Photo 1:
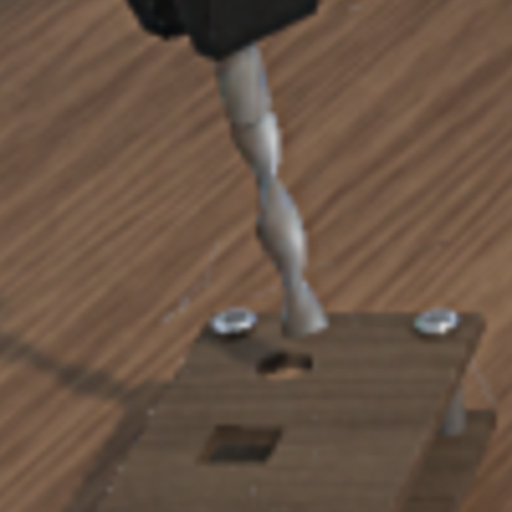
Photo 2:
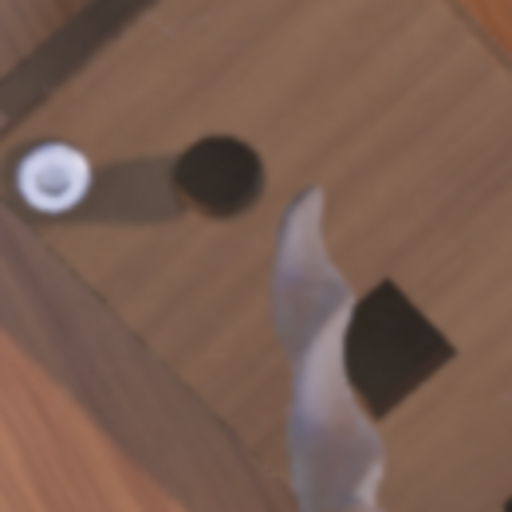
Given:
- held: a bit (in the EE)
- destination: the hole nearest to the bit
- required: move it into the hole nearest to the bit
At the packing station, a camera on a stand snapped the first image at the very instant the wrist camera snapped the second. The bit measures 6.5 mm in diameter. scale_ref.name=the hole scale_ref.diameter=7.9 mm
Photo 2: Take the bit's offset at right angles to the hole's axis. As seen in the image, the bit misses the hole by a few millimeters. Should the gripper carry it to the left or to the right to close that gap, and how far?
To the left, 6.7 mm
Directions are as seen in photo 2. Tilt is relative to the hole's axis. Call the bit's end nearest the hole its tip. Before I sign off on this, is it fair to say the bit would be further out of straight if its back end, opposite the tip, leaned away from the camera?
Yes
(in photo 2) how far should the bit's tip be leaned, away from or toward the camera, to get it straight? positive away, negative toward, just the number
+7°
